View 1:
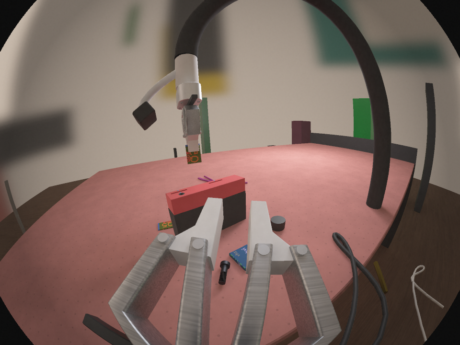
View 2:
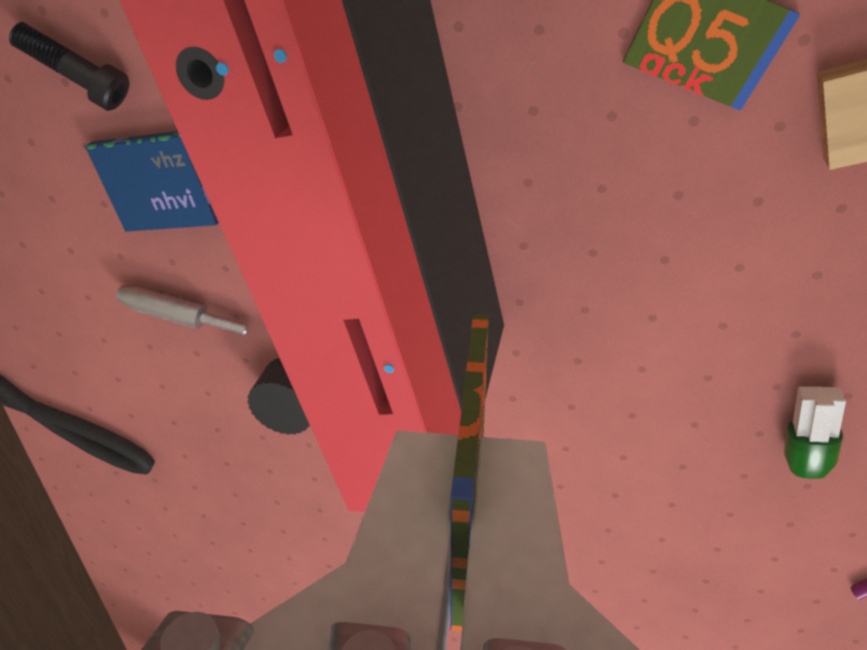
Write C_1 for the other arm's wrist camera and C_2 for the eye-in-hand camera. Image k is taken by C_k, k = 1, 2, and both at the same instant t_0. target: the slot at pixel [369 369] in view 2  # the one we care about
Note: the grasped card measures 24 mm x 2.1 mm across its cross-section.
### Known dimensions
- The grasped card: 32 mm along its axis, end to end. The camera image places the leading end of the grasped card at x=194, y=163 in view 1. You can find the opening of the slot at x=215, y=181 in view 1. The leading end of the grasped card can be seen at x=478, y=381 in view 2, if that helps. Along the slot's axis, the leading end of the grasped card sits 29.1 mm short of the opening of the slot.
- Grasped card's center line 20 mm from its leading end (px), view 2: x=468, y=486
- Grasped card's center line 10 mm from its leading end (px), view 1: x=193, y=157
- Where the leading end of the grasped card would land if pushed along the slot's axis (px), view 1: x=196, y=179

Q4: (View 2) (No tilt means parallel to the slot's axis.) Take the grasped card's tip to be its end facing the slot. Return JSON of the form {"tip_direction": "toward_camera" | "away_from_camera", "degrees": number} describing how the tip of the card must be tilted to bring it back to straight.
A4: {"tip_direction": "toward_camera", "degrees": 2}

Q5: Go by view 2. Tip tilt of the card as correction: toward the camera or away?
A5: As correction, the tip should be tilted 2° toward the camera.
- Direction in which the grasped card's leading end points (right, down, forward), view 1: [0.10, 0.98, 0.18]
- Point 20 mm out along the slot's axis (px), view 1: x=214, y=169

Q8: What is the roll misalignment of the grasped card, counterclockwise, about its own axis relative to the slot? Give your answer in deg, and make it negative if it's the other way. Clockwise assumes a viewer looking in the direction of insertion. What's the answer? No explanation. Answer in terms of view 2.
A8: -14
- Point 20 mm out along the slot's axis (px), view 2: x=337, y=435

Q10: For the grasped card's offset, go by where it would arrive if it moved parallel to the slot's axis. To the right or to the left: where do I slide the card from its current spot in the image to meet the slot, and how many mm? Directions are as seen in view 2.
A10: To the left, 18.2 mm

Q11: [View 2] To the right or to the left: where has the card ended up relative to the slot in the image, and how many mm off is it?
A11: To the right, 18.2 mm
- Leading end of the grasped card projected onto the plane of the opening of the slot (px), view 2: x=507, y=278

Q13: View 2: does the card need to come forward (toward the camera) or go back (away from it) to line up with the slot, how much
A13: back, 33.2 mm

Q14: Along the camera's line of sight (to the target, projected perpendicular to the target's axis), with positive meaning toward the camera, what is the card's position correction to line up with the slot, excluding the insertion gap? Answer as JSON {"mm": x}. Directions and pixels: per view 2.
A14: {"mm": -33.2}

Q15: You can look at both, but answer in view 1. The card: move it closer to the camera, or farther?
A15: Closer

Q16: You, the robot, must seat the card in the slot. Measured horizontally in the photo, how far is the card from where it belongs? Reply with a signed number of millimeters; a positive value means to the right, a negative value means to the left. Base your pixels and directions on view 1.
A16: -31.5 mm
